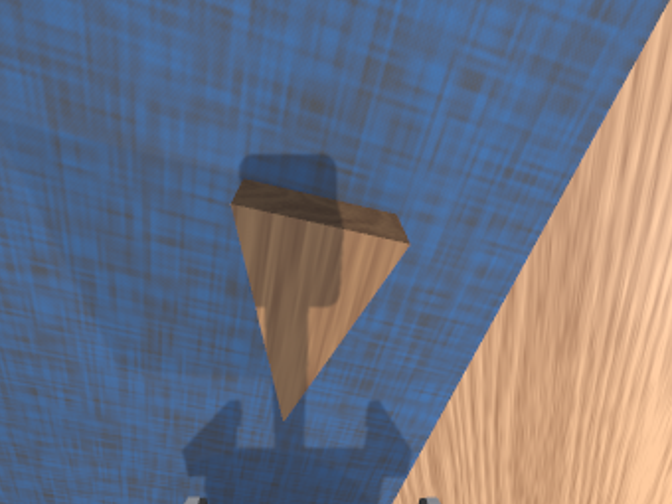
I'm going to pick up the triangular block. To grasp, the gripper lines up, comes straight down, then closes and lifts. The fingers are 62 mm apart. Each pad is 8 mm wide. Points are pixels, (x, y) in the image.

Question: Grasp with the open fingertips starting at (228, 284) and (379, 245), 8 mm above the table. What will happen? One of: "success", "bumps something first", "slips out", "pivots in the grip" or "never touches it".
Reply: bumps something first
